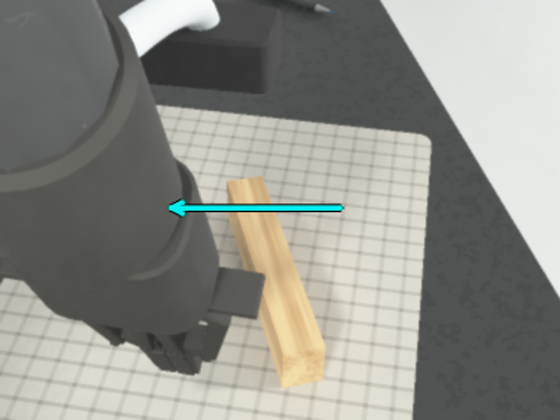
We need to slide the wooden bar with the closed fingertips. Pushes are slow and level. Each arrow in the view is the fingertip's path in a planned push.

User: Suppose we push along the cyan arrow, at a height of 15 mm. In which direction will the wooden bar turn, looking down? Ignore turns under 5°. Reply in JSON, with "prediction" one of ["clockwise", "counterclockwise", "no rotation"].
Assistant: {"prediction": "counterclockwise"}
